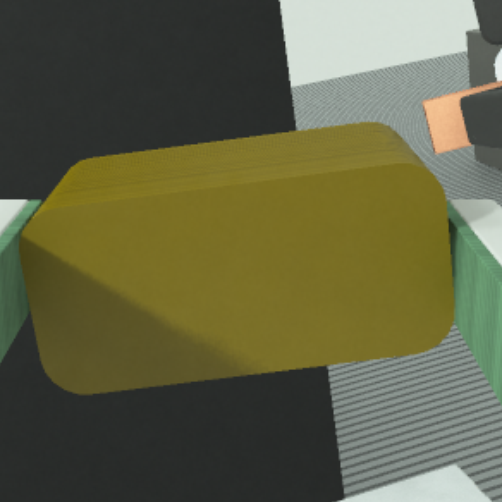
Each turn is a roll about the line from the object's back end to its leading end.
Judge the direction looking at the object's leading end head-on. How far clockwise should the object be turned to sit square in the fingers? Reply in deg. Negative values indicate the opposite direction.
-7.6
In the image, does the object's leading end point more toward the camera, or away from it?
away
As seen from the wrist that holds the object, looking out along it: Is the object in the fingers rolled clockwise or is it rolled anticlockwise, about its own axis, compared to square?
anticlockwise
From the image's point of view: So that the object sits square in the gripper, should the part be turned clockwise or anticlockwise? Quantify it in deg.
7.6 degrees clockwise
